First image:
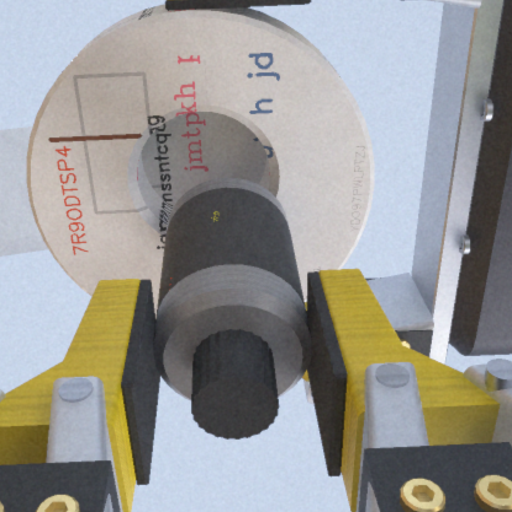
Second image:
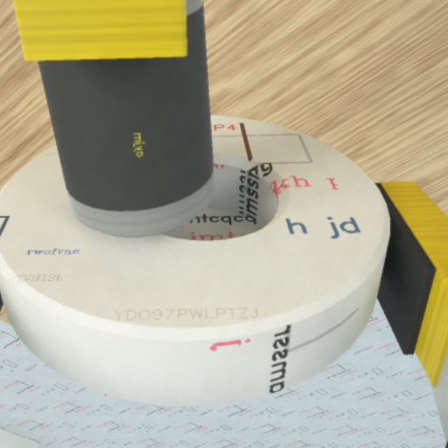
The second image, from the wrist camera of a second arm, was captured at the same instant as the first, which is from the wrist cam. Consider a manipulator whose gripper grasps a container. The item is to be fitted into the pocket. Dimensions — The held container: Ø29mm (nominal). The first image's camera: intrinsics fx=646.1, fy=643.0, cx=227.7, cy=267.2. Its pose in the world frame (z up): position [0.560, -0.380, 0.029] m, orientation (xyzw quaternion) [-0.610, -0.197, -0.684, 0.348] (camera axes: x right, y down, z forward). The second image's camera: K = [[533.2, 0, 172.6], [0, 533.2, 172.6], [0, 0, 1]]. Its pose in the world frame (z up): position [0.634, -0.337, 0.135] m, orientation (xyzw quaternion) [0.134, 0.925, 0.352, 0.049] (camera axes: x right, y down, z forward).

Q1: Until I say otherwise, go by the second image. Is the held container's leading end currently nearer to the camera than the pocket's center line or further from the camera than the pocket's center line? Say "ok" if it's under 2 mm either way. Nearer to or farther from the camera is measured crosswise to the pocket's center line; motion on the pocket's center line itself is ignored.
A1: nearer
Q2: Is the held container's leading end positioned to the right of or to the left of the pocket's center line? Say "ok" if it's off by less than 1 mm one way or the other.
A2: left
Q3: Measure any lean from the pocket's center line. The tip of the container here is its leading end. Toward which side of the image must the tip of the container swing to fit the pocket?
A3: Left
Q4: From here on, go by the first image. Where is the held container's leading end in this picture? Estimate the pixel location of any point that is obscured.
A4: (227, 228)
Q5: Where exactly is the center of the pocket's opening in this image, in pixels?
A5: (203, 180)
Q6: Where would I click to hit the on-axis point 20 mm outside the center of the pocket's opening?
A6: (202, 217)
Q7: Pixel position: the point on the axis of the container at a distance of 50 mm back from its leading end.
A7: (233, 370)
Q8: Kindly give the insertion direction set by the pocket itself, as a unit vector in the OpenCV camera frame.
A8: [-0.02, -0.50, 0.87]
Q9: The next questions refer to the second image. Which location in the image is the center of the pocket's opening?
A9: (204, 190)
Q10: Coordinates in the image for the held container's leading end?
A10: (143, 200)
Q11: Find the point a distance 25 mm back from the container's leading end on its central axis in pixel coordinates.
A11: (127, 83)
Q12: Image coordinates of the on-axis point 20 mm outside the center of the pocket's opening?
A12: (203, 101)
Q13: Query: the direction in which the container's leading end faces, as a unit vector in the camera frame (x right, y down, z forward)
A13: [0.09, 0.87, 0.49]
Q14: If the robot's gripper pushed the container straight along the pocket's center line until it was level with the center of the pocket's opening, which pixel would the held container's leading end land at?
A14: (144, 204)
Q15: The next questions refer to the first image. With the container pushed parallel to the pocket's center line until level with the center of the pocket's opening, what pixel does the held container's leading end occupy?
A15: (227, 226)
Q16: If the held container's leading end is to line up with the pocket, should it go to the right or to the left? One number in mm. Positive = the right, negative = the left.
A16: -5
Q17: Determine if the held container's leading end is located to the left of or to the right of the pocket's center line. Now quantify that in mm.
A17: right, 5 mm
